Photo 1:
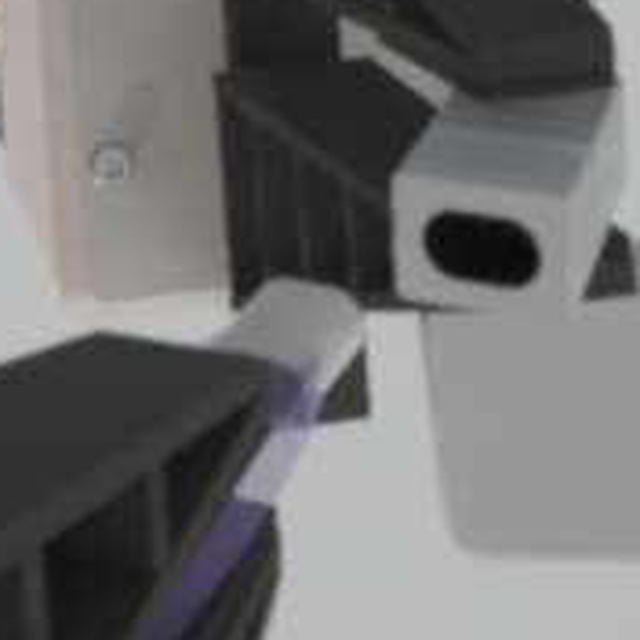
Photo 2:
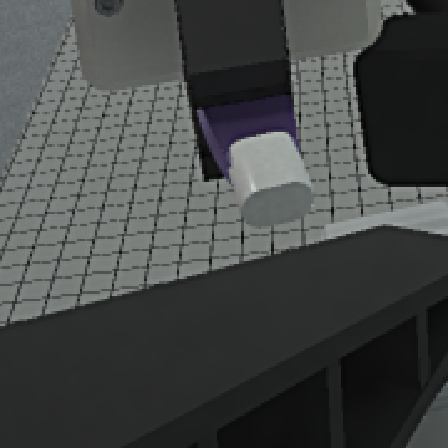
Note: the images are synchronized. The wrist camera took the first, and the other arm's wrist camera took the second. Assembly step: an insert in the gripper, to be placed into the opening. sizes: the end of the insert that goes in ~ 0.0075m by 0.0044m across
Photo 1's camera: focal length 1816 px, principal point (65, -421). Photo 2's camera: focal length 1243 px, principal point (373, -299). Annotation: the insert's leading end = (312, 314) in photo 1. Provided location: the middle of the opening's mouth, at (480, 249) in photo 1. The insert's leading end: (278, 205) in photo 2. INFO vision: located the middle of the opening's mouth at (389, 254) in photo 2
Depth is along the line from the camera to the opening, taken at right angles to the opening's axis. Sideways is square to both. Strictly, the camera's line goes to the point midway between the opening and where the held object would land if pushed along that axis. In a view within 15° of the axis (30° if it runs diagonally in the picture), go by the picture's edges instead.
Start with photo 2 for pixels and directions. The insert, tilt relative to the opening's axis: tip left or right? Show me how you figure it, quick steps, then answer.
Tip at (278, 205)
10 mm back along its center line: (260, 151)
If it were straight, that would be at (269, 151)
The difference has a component of 9.3 px left
At about 9.64 px/mm, that's 9.3 / 9.64 = 1.0 mm
Its back end leans asin(1.0 / 10) = 6° that way, so its tip points right
So: Right
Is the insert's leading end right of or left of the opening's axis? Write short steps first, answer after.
Tip at (278, 205), opening at (389, 254)
Gap along the axis ≈ 7.5 mm
Pushed straight in, it lands at (285, 251)
Its miss has a component of 100.6 px left
Scale that way ≈ 10.93 px/mm
Offset = 100.6 / 10.93 = 9.2 mm
So: Left
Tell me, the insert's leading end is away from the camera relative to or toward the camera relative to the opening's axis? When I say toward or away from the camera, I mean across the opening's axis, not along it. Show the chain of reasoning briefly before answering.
Tip at (278, 205), opening at (389, 254)
Gap along the axis ≈ 7.5 mm
Pushed straight in, it lands at (285, 251)
Its miss has a component of 31.7 px toward the camera
Scale that way ≈ 9.67 px/mm
Offset = 31.7 / 9.67 = 3.3 mm
So: Toward
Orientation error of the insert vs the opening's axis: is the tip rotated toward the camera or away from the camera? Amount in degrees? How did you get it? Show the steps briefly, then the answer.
Tip at (278, 205)
10 mm back along its center line: (260, 151)
If it were straight, that would be at (269, 151)
The difference has a component of 2.7 px toward the camera
At about 8.67 px/mm, that's 2.7 / 8.67 = 0.3 mm
Its back end leans asin(0.3 / 10) = 2° that way, so its tip points away from the camera
So: Away, 2°
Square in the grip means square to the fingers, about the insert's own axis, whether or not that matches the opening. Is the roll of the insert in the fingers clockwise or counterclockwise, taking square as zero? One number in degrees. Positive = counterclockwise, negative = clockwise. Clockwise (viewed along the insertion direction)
0
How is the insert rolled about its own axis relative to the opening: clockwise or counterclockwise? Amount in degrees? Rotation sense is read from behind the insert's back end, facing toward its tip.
Counterclockwise, 1°
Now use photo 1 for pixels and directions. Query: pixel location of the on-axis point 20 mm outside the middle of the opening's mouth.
(400, 403)
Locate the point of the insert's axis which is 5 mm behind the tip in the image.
(280, 351)
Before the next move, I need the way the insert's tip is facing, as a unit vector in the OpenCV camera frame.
[0.52, -0.13, 0.84]
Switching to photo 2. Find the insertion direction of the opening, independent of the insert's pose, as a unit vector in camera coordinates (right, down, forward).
[0.17, 0.17, -0.97]
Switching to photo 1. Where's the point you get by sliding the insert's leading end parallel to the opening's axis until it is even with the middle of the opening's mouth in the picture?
(346, 263)
